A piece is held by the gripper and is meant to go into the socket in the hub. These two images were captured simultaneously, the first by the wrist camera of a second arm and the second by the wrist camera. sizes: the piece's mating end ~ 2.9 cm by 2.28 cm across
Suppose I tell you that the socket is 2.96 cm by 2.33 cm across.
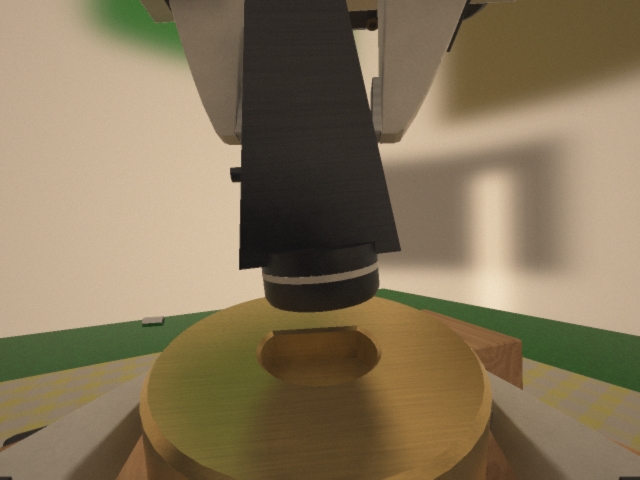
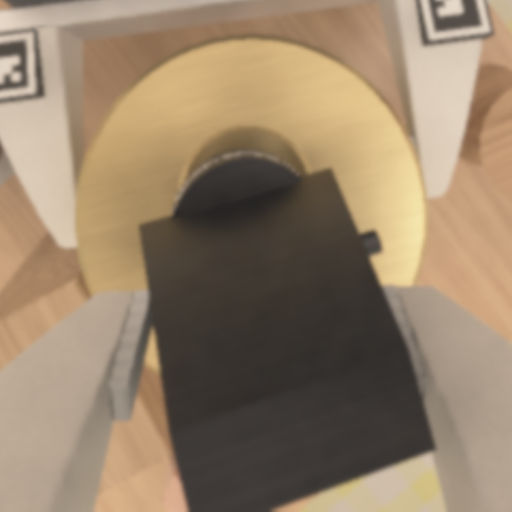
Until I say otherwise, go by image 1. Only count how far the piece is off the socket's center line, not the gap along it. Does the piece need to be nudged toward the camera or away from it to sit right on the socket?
Toward it
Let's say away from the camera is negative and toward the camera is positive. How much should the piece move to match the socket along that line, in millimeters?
+2.0 mm
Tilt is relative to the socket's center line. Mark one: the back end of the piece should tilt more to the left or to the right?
right
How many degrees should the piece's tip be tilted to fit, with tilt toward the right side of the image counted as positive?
-5°
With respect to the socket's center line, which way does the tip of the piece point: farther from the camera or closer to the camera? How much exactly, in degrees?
Closer, 3°
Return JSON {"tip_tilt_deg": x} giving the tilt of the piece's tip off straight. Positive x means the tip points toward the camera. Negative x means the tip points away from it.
{"tip_tilt_deg": 3}
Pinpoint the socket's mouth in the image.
[319, 345]
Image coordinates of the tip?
[322, 292]
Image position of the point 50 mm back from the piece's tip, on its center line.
[302, 90]
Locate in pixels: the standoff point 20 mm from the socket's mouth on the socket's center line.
[318, 269]
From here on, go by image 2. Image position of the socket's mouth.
[247, 196]
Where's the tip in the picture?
[243, 220]
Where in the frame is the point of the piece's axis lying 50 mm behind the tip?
[276, 337]
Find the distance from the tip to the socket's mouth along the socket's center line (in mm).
13.3 mm
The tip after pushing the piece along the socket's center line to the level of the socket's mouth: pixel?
[243, 206]
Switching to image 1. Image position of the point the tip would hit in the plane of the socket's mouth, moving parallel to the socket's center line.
[323, 340]
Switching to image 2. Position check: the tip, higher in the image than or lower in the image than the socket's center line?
Lower
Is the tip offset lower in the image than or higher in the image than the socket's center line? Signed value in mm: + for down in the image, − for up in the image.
2.2
